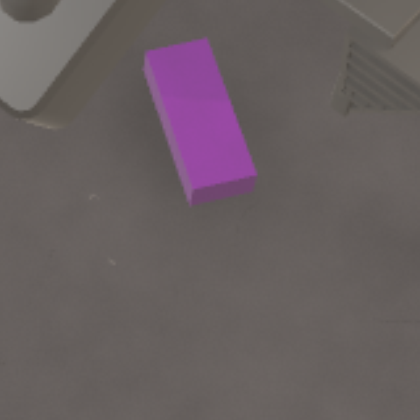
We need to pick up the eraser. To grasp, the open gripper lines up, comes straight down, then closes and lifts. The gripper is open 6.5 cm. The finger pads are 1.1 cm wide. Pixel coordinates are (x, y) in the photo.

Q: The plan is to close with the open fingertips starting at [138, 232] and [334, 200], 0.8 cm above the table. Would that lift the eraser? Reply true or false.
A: false
